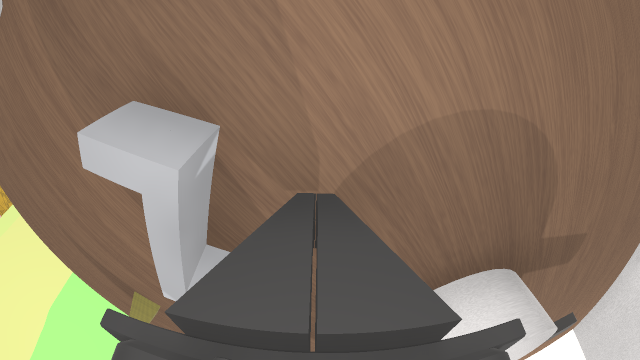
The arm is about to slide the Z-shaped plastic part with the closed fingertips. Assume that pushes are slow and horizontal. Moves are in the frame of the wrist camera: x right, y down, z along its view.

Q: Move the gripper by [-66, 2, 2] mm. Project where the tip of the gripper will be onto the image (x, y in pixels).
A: [175, 208]

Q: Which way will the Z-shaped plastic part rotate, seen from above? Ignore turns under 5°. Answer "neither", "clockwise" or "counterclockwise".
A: counterclockwise

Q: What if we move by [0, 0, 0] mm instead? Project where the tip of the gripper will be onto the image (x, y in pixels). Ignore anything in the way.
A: [315, 207]

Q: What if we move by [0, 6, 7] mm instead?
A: [316, 219]

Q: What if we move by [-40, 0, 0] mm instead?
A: [222, 206]
